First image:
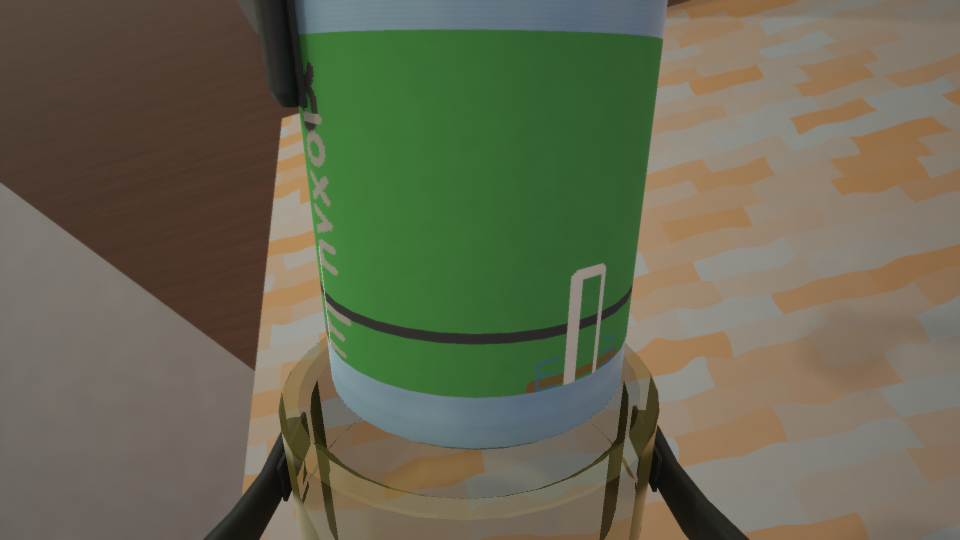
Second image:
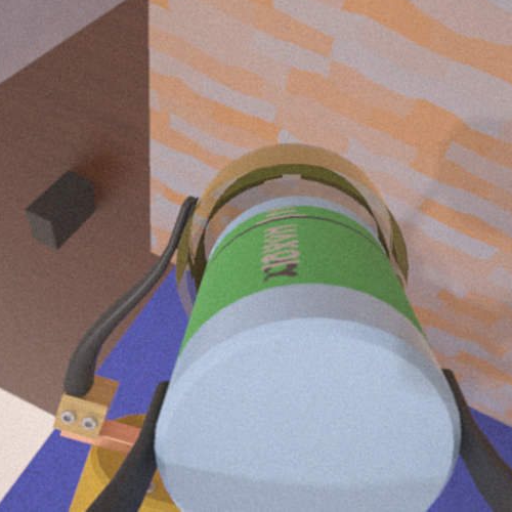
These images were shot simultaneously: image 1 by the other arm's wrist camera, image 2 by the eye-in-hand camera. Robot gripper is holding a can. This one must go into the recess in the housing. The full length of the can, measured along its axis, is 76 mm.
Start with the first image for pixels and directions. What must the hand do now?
It's lined up and straight, so guide it straight in.
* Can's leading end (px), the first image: (476, 360)
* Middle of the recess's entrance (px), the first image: (470, 371)
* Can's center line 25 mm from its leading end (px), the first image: (477, 246)
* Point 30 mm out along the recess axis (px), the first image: (468, 233)
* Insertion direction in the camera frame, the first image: [0.00, 0.93, 0.38]
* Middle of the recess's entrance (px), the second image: (293, 278)
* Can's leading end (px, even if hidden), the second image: (298, 281)
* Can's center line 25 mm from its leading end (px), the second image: (300, 320)
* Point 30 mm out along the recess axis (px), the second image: (294, 326)
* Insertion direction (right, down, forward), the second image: [-0.04, -0.37, 0.93]
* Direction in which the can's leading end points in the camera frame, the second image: [-0.05, -0.37, 0.93]
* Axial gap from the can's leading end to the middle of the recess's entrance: 2 mm
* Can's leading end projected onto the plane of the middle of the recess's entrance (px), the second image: (297, 278)
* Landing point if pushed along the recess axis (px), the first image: (476, 369)

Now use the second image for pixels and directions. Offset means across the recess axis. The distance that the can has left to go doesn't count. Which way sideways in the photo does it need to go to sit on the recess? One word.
left

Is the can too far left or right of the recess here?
right

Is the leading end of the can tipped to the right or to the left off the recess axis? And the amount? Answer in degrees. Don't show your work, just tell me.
Left, 0.4°

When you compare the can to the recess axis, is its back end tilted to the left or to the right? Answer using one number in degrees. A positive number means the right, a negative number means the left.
0.4
